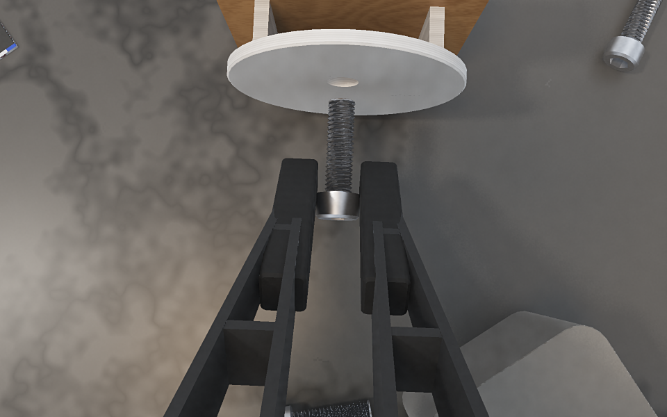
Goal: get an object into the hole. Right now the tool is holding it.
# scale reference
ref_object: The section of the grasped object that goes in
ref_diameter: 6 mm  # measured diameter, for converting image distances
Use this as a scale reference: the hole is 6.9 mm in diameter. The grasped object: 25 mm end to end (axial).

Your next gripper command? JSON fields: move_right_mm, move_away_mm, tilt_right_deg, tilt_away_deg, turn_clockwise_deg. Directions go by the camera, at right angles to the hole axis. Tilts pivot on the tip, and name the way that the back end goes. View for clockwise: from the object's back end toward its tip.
{"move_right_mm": 0.0, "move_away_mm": -0.2, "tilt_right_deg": 0, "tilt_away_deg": 0, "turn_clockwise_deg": 0}
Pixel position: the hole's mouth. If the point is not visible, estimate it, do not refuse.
(342, 82)
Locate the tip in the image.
(341, 101)
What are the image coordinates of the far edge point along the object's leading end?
(341, 105)
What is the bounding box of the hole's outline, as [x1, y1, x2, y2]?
[326, 77, 358, 86]
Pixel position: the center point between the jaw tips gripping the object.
(338, 175)
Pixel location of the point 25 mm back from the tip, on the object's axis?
(337, 216)
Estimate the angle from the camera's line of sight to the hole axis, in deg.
73 degrees
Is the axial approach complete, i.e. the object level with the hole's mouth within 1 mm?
No
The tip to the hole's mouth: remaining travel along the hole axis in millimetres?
4.2 mm
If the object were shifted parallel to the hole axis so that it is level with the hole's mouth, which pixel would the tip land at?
(342, 82)
